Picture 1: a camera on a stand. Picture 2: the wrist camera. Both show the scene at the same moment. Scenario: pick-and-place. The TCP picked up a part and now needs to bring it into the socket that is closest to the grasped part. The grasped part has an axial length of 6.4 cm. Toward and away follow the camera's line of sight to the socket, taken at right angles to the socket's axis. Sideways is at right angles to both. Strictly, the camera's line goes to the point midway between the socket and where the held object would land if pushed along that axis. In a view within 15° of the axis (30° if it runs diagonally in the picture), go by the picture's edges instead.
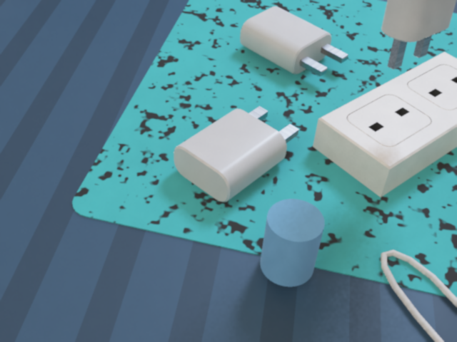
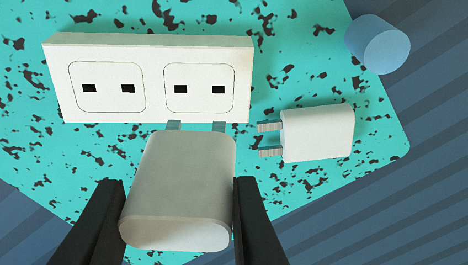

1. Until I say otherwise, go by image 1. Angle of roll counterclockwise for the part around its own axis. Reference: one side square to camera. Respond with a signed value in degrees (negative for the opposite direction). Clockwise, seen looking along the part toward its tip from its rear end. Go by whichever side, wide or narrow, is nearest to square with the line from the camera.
-29

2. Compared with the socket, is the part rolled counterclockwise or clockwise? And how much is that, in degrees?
1° counterclockwise

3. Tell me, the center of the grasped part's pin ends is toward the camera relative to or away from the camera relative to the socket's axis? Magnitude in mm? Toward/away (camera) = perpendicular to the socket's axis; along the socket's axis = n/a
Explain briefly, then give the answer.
Image 1: tip at (407, 61), socket at (389, 119)
Image 2: tip at (197, 123), socket at (199, 89)
Let g be the gap along the axis, d the offset away from image 1's camera, and s the offset to the right in image 1
s ≈ 0.3 mm
In image 1 it looks 30.2 mm out along the axis: 0.81 g + 0.59 d = 30.2
In image 2 it looks 0.0 mm across the axis (right is positive): -0.83 d - 0.56 s = 0.0
Solving: g = 37.4 mm, d = -0.2 mm
So: 0.2 mm toward

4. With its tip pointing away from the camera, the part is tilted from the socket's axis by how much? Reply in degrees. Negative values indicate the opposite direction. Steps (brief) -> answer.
If it were straight, the part would be seen about 59° from end-on
It's seen about 66° from end-on
Its rear end leans 66 - 59 = 7° away from the camera, so its tip points toward the camera
So: -7

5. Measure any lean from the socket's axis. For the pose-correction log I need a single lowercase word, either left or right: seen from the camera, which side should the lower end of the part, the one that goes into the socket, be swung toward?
left

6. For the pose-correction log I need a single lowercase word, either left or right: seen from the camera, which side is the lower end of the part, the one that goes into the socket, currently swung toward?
right
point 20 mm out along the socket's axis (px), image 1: (398, 89)
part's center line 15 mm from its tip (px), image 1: (414, 33)
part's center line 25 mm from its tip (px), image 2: (190, 158)
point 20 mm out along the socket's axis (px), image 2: (198, 106)
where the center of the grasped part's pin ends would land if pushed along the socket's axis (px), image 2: (199, 88)
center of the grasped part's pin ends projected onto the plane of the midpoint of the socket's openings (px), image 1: (389, 119)

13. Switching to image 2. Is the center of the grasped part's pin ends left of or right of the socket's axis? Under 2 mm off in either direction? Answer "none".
none

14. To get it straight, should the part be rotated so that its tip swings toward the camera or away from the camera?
Away from the camera

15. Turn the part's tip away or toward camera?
away
